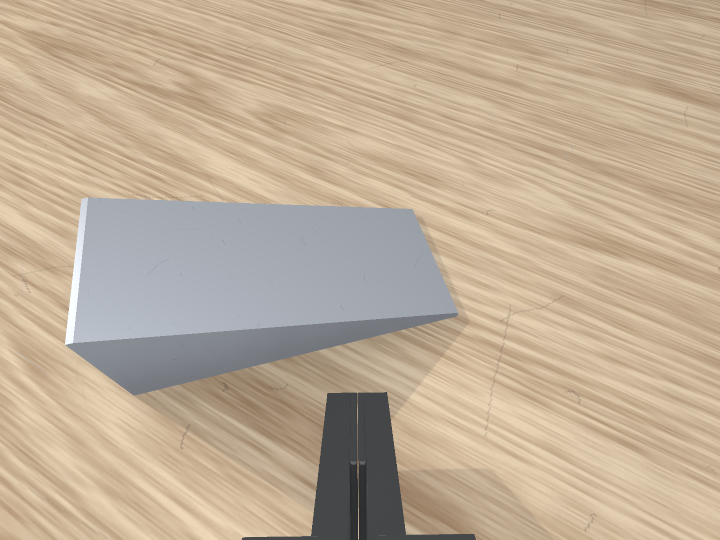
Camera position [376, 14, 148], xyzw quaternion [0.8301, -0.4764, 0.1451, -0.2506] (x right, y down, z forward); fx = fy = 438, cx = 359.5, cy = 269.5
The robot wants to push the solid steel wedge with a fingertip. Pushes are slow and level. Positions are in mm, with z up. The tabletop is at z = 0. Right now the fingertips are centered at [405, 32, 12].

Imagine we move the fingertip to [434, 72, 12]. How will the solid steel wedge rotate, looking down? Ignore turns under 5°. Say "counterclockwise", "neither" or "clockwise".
counterclockwise
